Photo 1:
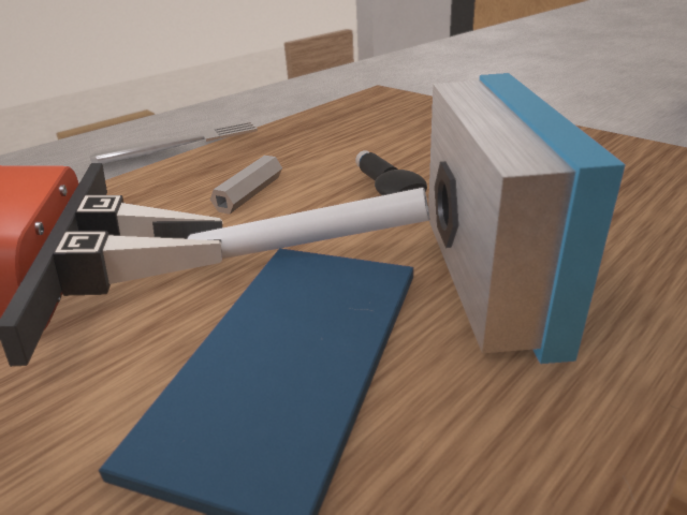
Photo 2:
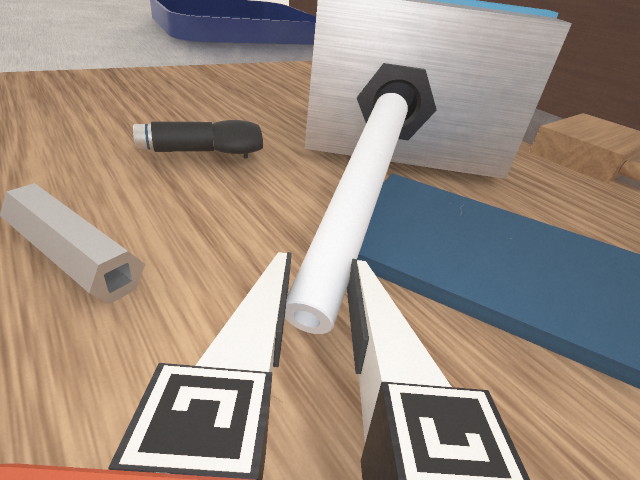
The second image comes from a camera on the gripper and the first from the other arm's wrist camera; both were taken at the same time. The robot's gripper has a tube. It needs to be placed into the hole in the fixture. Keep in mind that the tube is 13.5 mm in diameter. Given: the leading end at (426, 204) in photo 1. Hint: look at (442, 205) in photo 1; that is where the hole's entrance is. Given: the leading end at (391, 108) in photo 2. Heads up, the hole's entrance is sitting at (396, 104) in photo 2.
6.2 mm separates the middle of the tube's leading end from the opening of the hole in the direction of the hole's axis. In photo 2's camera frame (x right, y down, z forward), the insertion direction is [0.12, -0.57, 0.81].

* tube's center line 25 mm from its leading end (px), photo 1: (366, 215)
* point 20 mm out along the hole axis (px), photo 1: (393, 208)
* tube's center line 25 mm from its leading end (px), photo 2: (378, 140)
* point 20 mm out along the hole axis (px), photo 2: (398, 119)
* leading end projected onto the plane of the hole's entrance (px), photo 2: (390, 104)
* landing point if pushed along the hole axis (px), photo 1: (441, 202)
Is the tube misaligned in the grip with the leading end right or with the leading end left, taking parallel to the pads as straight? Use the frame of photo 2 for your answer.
right
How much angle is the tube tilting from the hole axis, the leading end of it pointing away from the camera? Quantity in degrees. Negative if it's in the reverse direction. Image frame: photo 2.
-9
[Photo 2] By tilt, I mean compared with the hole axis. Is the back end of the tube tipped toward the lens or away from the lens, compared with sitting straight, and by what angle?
Away from the lens, 9°
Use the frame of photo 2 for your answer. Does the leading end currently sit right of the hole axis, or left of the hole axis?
left
